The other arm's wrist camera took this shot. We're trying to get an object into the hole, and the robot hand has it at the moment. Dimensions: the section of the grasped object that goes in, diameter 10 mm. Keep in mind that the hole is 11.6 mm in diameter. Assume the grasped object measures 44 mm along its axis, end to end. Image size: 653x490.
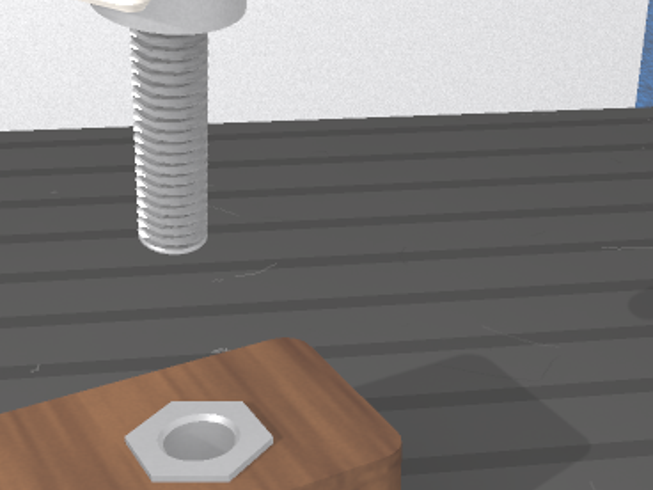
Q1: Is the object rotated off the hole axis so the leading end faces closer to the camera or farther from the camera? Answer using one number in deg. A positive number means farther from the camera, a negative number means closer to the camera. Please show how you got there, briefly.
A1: If it were straight, the object would be seen about 65° from end-on
It's seen about 57° from end-on
Its upper end leans 65 - 57 = 8° closer to the camera, so its leading end points farther from the camera
Answer: 8

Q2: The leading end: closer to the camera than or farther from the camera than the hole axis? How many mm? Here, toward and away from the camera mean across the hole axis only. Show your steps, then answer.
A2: Leading end at (173,236), hole at (199,436)
Gap along the axis ≈ 35.7 mm
Pushed straight in, it lands at (196,439)
Its miss has a component of 2.8 px closer to the camera
Scale that way ≈ 3.53 px/mm
Offset = 2.8 / 3.53 = 0.8 mm
Answer: 0.8 mm closer

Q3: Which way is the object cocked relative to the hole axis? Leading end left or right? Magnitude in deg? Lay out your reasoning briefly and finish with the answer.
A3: Leading end at (173,236)
30 mm back along its center line: (169,34)
If it were straight, that would be at (147,21)
The difference has a component of 19.7 px right
At about 8.03 px/mm, that's 19.7 / 8.03 = 2.5 mm
Its upper end leans asin(2.5 / 30) = 5° that way, so its leading end points left
Answer: 5 degrees left
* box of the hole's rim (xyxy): [162, 416, 234, 457]
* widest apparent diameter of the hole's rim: 72 px
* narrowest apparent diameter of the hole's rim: 40 px
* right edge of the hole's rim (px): (234,432)
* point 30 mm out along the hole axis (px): (179,269)
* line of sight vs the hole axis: 55 degrees
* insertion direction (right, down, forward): [-0.02, 0.81, 0.58]
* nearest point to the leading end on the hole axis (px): (175,234)
